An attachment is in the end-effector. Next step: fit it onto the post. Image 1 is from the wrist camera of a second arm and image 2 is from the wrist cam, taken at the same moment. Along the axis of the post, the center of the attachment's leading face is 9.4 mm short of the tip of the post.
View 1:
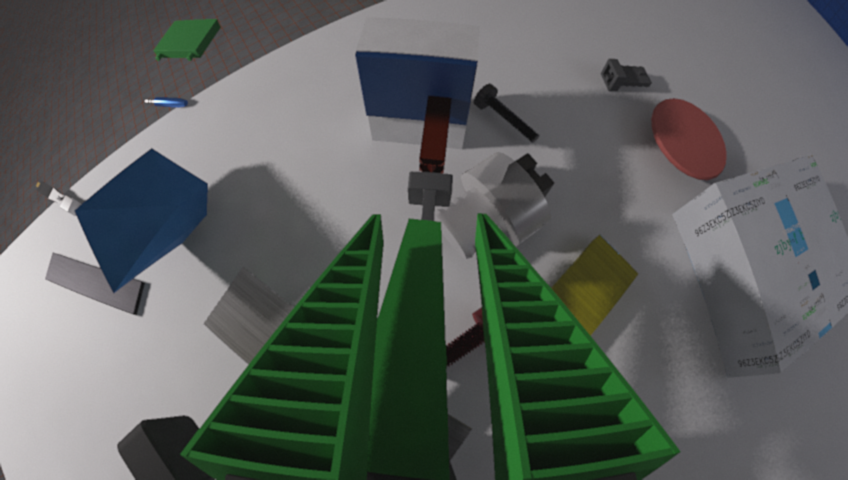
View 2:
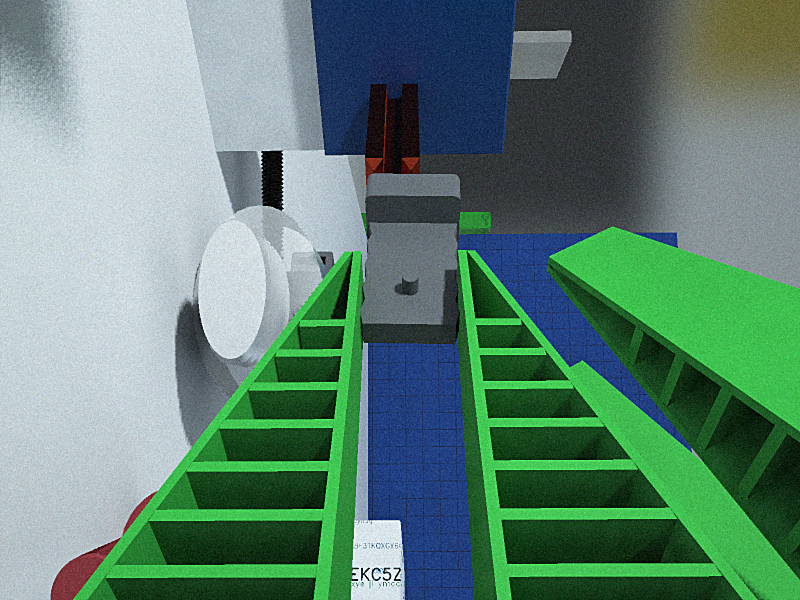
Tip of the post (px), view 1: x=431, y=169
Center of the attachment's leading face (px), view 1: x=430, y=181
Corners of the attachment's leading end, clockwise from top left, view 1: x=409, y=170, x=453, y=173, x=450, y=191, x=410, y=188
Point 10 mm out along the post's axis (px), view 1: x=429, y=187
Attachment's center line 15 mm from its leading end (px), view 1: x=428, y=211
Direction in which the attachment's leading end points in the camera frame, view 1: [0.07, -0.95, 0.29]
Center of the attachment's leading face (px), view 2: x=413, y=210
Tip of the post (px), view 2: x=392, y=186
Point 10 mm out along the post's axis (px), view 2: x=392, y=210
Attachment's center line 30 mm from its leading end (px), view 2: x=410, y=302
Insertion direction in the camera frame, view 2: [0.01, -0.66, 0.75]
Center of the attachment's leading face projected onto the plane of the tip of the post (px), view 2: x=413, y=187
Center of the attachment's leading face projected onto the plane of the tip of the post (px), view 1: x=432, y=164
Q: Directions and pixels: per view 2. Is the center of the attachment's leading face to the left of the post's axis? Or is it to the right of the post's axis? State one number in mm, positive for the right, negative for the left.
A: 4.8
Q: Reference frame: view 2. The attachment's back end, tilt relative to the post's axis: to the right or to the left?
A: Left
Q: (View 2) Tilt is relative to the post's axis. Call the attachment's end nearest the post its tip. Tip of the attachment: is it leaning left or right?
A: Right.
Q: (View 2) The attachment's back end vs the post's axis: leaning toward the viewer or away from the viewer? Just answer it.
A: Away
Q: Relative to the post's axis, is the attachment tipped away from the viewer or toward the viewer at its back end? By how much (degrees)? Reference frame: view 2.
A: Away, 2°
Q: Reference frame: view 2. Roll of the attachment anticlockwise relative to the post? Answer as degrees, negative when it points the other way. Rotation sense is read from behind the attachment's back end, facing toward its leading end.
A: 0
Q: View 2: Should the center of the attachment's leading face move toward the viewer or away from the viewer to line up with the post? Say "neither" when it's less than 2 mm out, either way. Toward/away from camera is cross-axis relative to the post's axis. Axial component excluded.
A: neither
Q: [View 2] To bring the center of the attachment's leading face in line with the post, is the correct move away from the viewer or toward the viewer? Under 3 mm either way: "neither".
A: neither
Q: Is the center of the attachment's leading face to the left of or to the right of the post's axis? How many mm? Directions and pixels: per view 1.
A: Right, 0.4 mm
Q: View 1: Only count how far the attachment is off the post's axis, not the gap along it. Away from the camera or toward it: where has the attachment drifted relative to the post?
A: Toward it
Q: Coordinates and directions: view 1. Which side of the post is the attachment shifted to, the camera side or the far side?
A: The camera side, 4.8 mm.
